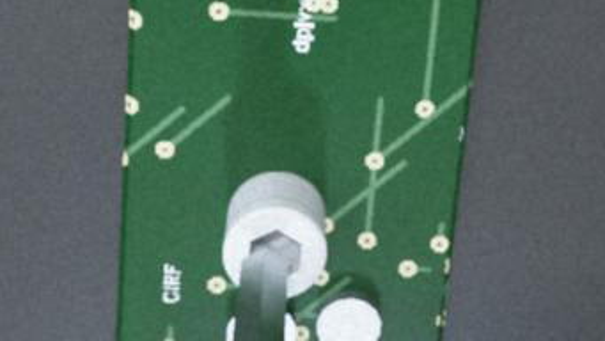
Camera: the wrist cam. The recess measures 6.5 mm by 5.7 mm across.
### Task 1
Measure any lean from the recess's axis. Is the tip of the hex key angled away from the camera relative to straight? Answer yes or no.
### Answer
yes
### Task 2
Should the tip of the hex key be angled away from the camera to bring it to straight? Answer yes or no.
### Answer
no
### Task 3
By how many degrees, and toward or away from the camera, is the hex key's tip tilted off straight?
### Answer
6 degrees, away from the camera.
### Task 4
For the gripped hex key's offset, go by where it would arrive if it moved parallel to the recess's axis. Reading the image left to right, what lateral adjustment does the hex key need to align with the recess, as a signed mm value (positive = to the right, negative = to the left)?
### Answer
+1.0 mm
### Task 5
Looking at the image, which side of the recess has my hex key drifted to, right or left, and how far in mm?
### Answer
Left, 1.0 mm
